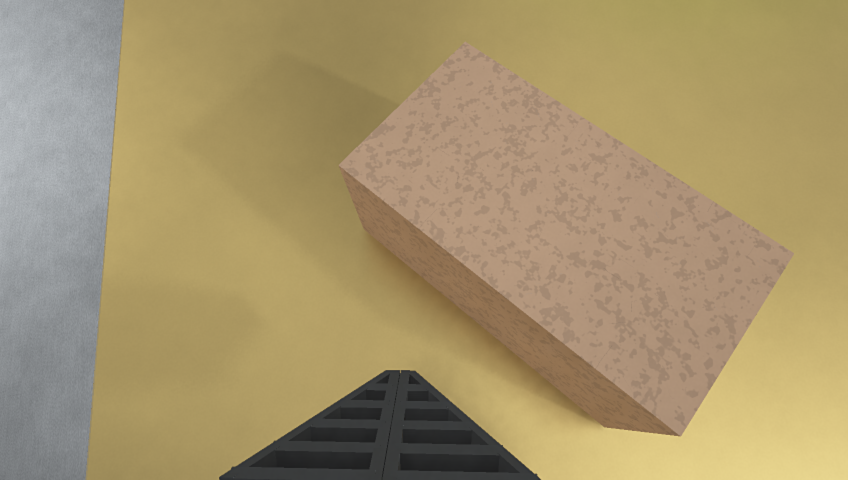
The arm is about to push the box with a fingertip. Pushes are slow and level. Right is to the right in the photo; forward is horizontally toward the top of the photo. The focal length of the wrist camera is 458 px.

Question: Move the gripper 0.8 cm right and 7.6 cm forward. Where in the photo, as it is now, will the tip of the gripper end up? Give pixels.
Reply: (427, 159)

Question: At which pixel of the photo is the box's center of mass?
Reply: (536, 238)

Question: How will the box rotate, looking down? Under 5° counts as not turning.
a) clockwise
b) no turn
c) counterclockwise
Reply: a

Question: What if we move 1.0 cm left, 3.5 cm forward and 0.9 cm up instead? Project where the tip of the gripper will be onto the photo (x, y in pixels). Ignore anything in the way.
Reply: (368, 263)

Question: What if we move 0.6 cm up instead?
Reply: (399, 382)

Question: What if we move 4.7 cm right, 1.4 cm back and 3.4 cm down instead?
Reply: (538, 428)

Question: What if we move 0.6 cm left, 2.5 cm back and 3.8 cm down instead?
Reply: (389, 460)

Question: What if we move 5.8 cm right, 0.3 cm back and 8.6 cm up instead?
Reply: (836, 376)

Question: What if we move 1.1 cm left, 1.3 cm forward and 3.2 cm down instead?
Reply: (377, 352)

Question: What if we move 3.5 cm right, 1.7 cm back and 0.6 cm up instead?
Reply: (525, 447)
